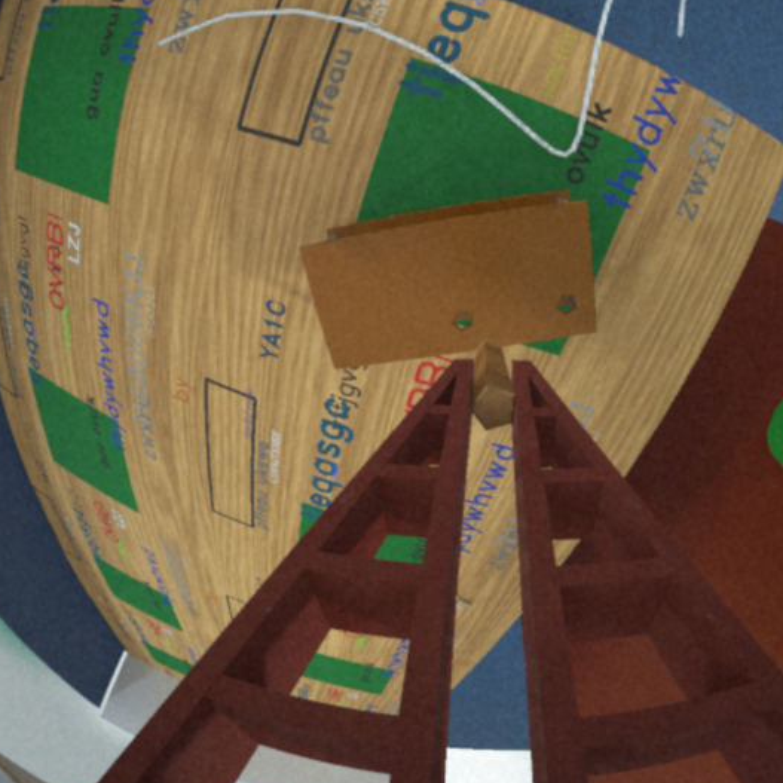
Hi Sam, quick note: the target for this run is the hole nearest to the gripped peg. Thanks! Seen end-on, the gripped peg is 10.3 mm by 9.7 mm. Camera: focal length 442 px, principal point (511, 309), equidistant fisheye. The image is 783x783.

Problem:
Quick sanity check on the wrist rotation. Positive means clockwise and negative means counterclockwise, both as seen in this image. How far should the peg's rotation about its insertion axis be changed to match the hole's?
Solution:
-10.1°

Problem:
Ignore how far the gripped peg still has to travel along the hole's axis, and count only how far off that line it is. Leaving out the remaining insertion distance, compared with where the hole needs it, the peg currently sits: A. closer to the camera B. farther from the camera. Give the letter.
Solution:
A

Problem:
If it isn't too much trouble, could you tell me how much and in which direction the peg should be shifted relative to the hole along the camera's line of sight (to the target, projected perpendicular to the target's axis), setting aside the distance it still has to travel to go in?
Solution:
1.4 mm away from the camera

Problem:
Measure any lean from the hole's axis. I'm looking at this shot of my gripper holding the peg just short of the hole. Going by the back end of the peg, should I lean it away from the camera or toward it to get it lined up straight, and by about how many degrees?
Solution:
Away from the camera, 18.6°

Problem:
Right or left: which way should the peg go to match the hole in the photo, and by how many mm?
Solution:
Left, 11.5 mm

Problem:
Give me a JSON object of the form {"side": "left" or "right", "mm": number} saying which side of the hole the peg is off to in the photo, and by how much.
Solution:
{"side": "right", "mm": 11.5}

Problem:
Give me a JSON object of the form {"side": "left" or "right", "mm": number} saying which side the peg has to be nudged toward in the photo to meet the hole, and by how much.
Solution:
{"side": "left", "mm": 11.5}
